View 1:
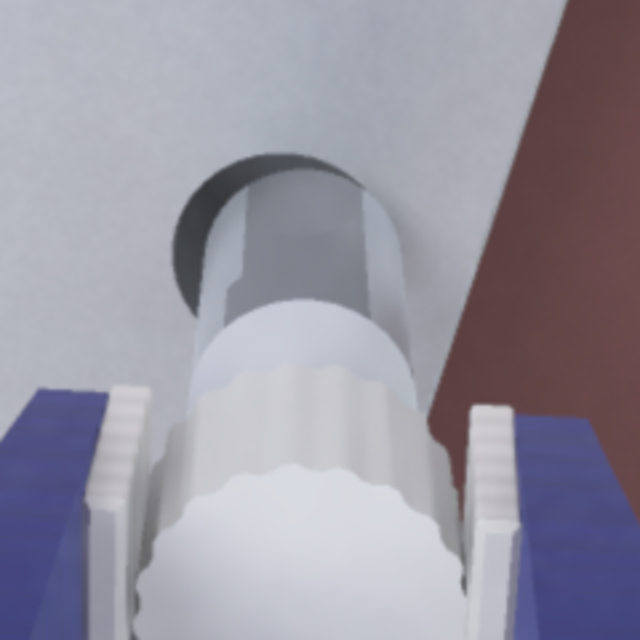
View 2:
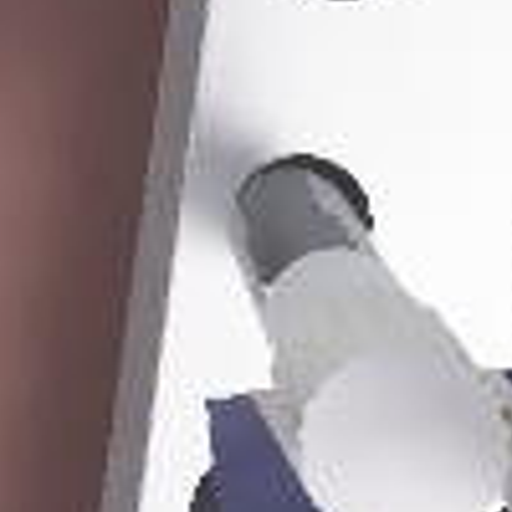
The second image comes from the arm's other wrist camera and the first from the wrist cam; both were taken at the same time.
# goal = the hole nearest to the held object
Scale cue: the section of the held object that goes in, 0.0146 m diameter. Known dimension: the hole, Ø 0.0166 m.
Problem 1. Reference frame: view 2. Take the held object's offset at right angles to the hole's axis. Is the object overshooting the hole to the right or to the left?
left
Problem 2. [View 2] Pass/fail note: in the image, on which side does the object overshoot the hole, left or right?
Left
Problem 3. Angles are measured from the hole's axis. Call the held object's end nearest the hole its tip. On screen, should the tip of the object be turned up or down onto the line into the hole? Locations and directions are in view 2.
down
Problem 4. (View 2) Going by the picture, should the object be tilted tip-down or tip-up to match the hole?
tip-down
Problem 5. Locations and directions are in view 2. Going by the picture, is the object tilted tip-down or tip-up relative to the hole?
tip-up
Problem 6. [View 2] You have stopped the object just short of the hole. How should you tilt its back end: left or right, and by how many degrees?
Right, 2.0°
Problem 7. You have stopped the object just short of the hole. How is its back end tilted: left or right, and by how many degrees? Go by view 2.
Left, 2.0°
